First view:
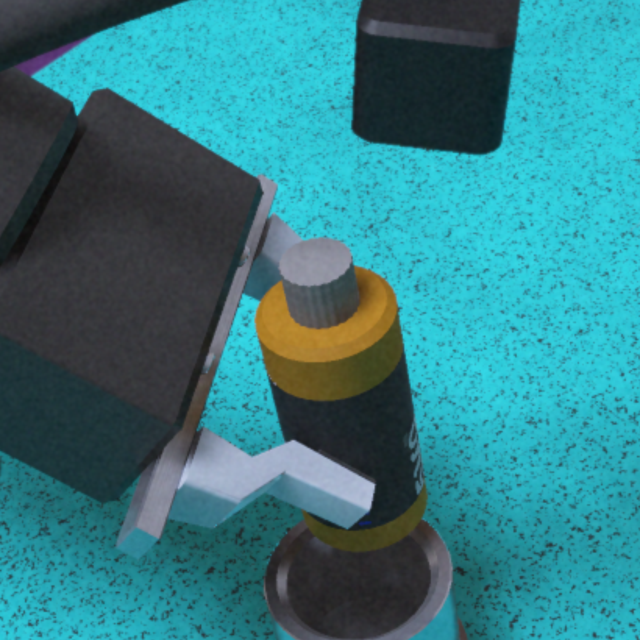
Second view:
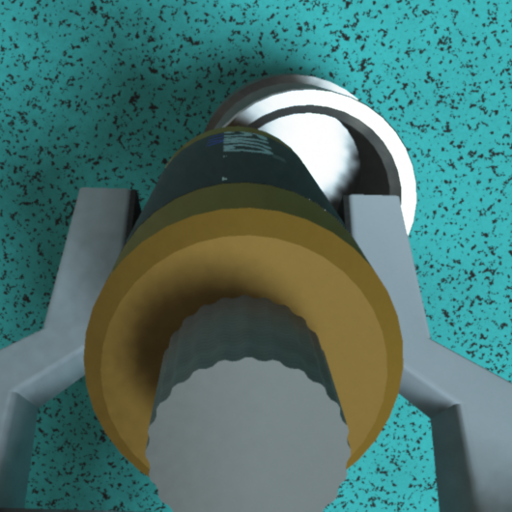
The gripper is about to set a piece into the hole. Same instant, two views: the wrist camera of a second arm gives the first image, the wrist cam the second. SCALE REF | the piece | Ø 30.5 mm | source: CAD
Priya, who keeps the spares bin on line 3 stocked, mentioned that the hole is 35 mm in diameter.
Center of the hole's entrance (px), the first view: (357, 573)
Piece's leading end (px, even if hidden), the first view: (365, 506)
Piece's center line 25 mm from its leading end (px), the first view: (351, 437)
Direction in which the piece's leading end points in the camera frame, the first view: [0.14, 0.71, 0.69]
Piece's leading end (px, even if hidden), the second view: (235, 203)
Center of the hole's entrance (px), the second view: (306, 199)
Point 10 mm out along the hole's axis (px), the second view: (312, 210)
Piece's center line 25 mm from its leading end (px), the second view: (237, 241)
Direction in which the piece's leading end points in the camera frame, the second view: [-0.01, -0.18, 0.98]
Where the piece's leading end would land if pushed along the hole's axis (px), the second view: (235, 195)
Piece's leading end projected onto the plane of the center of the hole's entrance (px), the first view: (369, 525)
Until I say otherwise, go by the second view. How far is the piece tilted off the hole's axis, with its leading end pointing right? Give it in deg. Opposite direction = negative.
0
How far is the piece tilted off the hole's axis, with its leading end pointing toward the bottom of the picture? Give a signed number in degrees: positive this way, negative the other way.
-1
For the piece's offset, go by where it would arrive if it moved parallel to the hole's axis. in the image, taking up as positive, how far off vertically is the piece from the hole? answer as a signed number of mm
+1 mm
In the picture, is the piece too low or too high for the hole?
It's too high in the picture.
